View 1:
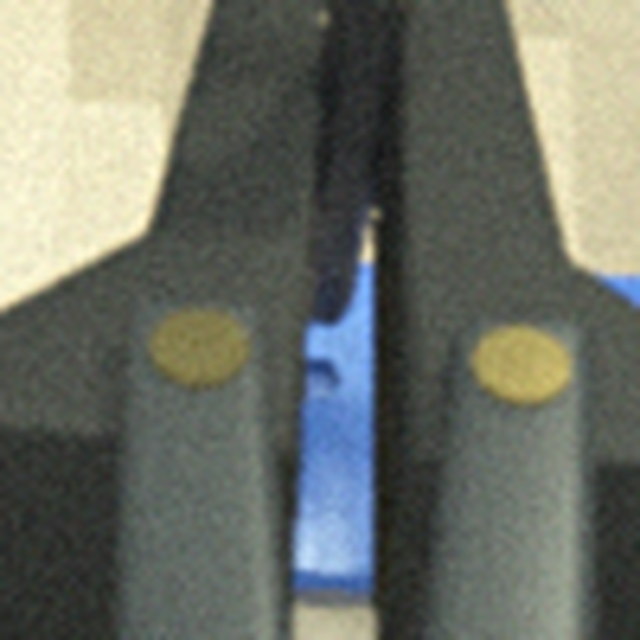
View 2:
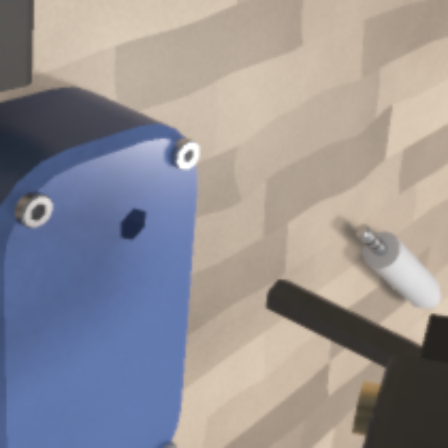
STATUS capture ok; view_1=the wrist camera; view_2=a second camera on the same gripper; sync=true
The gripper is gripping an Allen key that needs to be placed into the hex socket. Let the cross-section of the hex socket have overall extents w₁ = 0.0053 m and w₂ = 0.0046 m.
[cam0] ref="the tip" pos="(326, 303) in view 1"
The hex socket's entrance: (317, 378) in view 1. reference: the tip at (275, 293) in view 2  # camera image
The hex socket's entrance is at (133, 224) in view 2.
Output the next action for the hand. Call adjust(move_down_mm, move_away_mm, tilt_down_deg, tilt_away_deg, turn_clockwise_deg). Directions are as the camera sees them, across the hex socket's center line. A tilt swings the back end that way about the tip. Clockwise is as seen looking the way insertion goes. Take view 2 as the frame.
adjust(0.1, 0.0, 0, 0, 0)
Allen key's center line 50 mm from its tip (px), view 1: (364, 44)
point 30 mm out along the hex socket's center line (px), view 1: (329, 288)
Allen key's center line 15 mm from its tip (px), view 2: (366, 338)
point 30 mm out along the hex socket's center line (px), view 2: (302, 307)
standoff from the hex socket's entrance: 25.5 mm
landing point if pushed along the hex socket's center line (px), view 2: (133, 223)
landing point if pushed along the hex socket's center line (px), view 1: (316, 378)
